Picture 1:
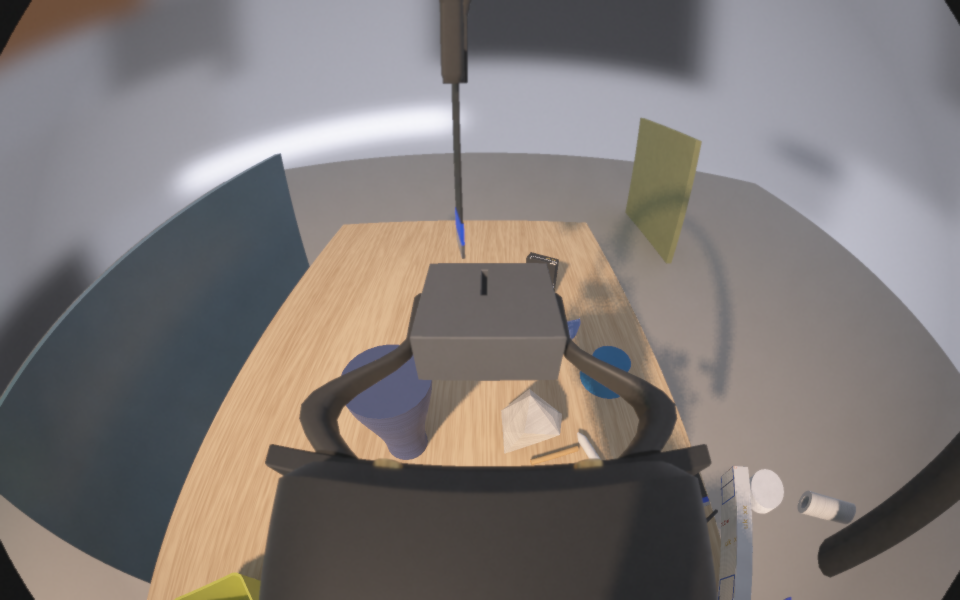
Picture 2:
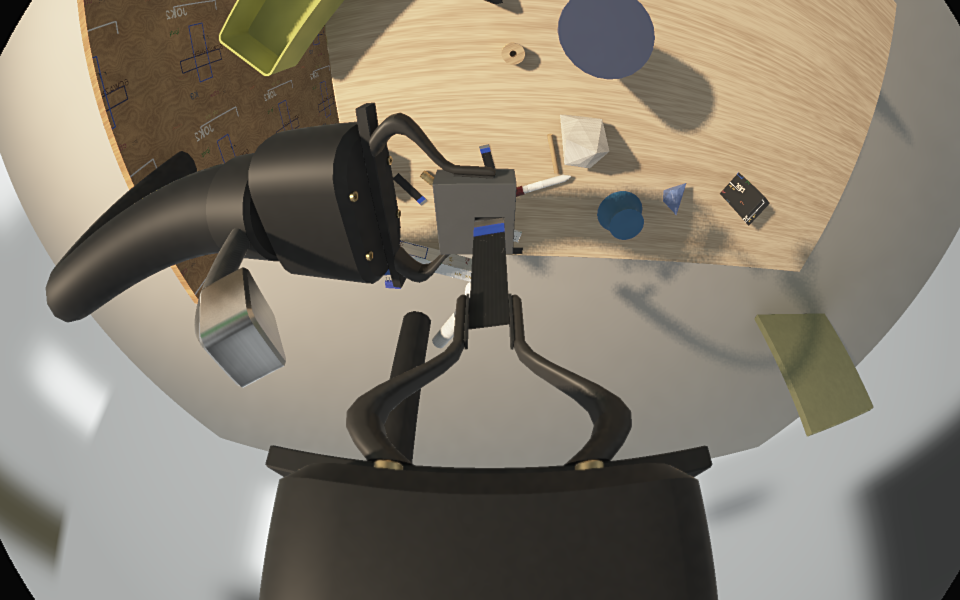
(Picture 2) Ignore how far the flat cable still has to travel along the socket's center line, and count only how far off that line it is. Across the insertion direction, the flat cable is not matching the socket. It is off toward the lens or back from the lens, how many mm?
Toward the lens, 6.6 mm.
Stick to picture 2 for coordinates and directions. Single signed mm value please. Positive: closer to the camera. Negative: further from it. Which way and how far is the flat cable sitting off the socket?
6.6
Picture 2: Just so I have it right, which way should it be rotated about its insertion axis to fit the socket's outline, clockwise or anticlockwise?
Clockwise
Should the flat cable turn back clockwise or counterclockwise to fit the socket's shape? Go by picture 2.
clockwise
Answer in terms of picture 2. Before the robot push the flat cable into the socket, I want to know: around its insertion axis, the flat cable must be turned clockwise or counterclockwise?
Clockwise
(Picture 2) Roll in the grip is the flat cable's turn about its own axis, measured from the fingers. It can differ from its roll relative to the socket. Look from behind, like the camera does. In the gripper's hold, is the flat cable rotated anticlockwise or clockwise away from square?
It's rotated anticlockwise by 11 degrees.
